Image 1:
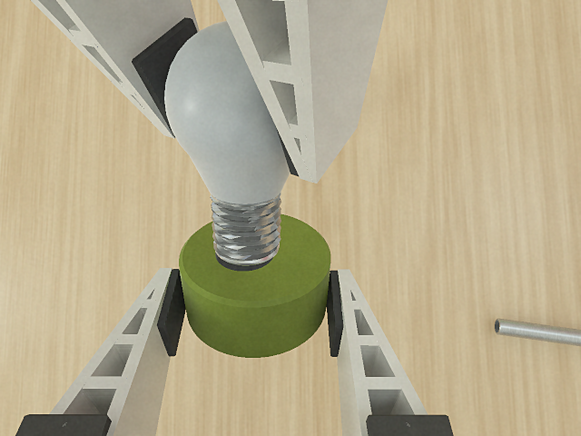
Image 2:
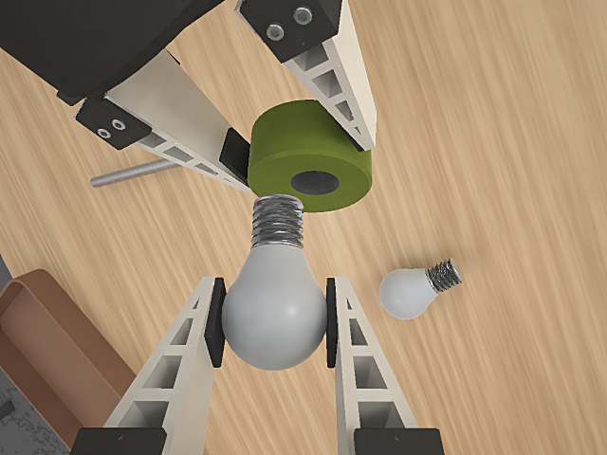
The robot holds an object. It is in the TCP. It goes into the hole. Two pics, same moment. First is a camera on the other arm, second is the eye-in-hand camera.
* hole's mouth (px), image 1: [245, 251]
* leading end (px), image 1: [247, 247]
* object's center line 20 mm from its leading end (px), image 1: [245, 175]
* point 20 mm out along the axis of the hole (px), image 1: [242, 195]
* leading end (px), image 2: [278, 203]
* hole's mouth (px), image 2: [314, 183]
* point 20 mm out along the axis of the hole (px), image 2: [313, 233]
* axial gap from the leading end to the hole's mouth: 15 mm
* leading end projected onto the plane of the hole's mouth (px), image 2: [280, 164]
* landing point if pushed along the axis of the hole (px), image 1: [249, 290]

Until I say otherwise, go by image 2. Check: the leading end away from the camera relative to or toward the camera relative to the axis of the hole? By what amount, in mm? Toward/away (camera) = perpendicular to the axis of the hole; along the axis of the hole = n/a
toward, 12 mm

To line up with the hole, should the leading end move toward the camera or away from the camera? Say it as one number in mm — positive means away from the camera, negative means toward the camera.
12

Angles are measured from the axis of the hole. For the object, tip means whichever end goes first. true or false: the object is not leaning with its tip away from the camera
true

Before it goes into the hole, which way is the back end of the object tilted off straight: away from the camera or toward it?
The back end is tilted 3° away from the camera.
